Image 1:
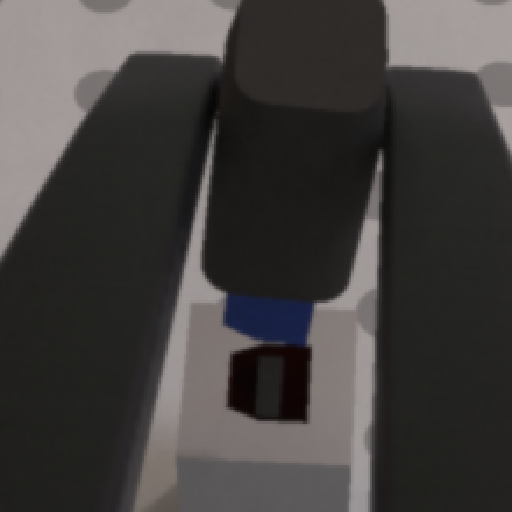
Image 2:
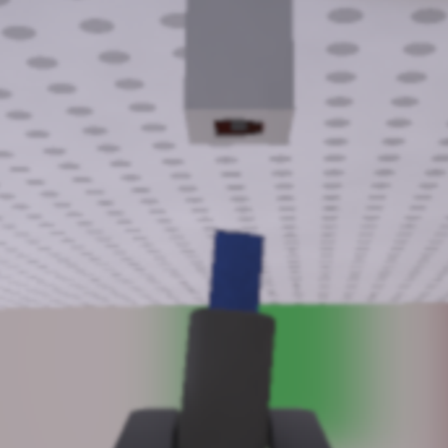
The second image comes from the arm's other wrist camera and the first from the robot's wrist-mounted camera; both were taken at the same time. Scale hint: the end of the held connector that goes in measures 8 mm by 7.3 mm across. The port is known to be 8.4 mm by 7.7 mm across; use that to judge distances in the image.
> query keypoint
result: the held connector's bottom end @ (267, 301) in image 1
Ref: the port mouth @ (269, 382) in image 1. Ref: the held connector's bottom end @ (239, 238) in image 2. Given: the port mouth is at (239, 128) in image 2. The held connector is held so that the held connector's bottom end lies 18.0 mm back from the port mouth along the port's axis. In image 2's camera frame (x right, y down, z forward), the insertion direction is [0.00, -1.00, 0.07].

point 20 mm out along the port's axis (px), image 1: (269, 263)
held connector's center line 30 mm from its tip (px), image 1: (299, 114)
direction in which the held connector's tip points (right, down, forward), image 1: [-0.11, 0.55, 0.83]
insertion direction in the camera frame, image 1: [-0.03, 0.62, 0.79]
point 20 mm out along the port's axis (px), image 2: (239, 254)
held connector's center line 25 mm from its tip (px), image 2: (225, 407)
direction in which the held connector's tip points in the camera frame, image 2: [0.08, -0.99, 0.14]
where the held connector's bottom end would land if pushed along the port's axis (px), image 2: (239, 122)
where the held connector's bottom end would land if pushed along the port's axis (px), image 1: (266, 406)

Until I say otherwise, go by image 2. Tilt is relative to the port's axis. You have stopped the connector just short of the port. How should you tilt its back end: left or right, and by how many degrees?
Right, 5°

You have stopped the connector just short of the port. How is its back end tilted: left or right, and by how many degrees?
Left, 5°

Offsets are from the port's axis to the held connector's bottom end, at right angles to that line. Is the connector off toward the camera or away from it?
toward

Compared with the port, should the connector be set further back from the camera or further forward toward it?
Further back

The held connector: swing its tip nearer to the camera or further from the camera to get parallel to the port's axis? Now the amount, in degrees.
nearer, 4°
